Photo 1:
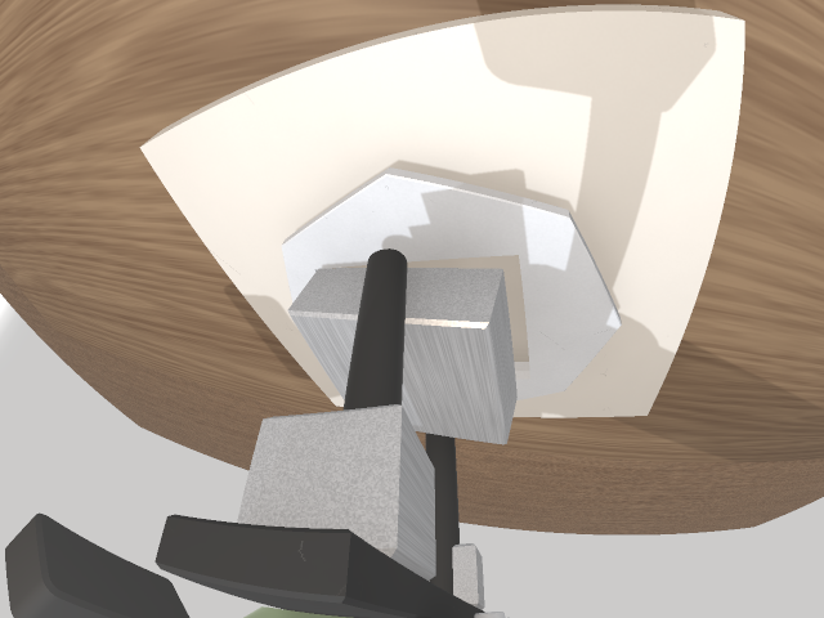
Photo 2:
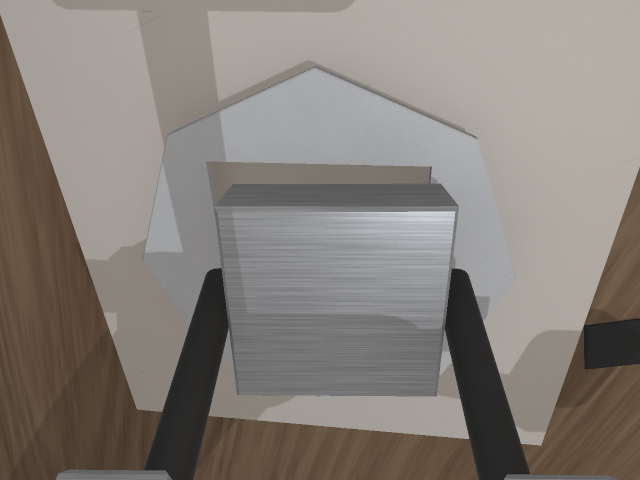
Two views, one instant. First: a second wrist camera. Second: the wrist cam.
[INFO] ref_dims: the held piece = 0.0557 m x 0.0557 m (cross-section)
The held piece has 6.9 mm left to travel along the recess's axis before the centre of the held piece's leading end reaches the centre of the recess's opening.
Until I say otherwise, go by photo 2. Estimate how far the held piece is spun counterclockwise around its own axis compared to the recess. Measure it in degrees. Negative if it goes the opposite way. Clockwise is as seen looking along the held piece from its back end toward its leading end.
0
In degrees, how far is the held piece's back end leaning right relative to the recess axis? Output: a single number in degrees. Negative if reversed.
4
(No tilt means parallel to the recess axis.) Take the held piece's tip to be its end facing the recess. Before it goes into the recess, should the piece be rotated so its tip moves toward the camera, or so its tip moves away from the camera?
It should be rotated so its tip moves toward the camera.
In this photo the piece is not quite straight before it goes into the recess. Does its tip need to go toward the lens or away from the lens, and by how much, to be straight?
Toward the lens, 7°
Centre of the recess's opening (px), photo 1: [433, 330]
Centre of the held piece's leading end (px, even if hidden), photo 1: [425, 335]
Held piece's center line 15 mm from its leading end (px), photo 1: [410, 372]
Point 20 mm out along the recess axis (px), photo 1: [422, 380]
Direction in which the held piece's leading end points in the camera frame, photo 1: [0.32, -0.69, 0.65]
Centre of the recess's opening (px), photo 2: [318, 260]
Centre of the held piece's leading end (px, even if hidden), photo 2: [336, 274]
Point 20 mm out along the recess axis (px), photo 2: [308, 299]
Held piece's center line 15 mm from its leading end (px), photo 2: [336, 301]
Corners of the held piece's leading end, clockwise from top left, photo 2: [237, 186], [436, 186], [421, 349], [253, 348]
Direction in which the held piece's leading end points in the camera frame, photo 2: [0.02, -0.40, 0.92]
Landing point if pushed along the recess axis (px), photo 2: [338, 262]
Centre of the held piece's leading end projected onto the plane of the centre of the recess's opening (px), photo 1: [429, 318]
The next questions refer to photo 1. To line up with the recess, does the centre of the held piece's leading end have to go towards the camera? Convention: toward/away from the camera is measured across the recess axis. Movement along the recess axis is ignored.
No
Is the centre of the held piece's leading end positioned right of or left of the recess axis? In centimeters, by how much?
0.22 cm left
